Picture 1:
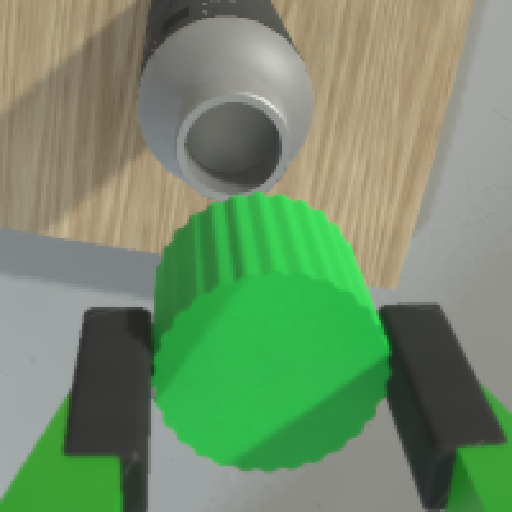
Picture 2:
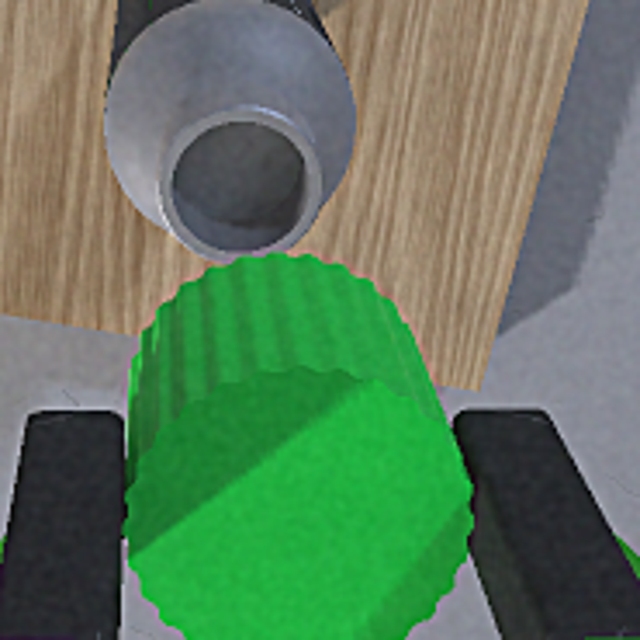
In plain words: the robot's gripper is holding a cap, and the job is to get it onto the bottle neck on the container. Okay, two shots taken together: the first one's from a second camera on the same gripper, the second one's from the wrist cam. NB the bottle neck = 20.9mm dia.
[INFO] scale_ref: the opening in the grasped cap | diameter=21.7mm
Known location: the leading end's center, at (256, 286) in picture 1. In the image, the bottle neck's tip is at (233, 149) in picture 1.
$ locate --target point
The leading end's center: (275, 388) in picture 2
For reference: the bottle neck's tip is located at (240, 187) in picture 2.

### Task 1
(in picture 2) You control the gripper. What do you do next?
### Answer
It's lined up and straight, so guide it straight on.
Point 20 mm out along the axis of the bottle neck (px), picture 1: (240, 191)
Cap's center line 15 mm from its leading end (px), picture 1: (267, 348)
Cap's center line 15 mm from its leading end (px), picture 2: (290, 480)
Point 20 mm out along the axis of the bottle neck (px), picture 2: (251, 249)
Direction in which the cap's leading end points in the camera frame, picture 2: [-0.01, -0.32, 0.95]
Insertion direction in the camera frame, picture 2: [-0.01, -0.32, 0.95]
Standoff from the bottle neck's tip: 52 mm
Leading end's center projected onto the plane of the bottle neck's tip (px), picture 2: (240, 187)
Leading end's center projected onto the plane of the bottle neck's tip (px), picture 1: (233, 149)
